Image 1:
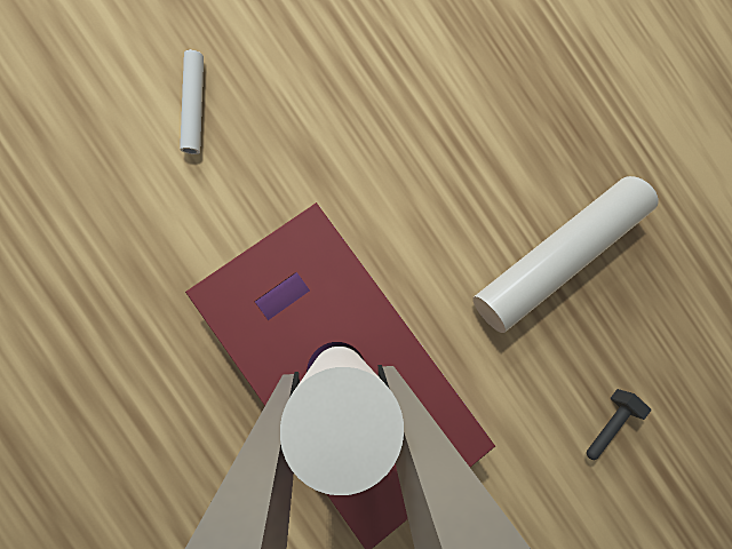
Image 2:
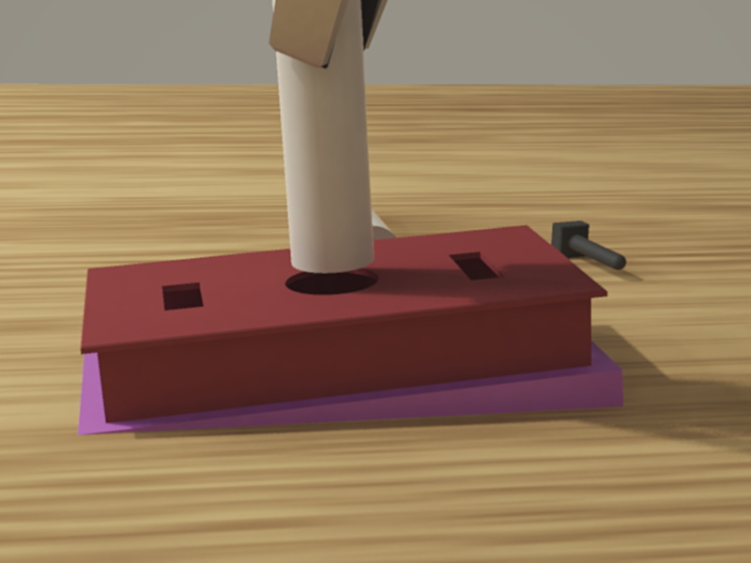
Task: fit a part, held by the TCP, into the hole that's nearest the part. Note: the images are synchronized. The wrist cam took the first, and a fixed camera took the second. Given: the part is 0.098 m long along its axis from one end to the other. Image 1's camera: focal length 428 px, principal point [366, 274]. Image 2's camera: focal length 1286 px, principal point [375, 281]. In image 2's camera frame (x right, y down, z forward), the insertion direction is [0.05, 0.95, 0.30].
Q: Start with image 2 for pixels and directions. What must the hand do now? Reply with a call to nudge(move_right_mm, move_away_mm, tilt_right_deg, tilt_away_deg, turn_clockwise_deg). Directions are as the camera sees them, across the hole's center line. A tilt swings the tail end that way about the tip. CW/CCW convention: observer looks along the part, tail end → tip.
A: nudge(-0.6, -0.6, 0, 0, 0)
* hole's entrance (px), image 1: [336, 371]
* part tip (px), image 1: [338, 373]
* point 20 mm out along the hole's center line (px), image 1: [336, 377]
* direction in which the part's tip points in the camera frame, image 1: [-0.07, 0.13, 0.99]
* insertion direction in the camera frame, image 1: [-0.07, 0.13, 0.99]
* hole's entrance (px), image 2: [331, 280]
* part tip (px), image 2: [332, 260]
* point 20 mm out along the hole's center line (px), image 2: [327, 205]
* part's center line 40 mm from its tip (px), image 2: [323, 107]
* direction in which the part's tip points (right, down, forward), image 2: [0.05, 0.95, 0.30]
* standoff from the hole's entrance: 5.2 mm
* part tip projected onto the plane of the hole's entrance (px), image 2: [334, 279]
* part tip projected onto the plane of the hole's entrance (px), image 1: [338, 372]
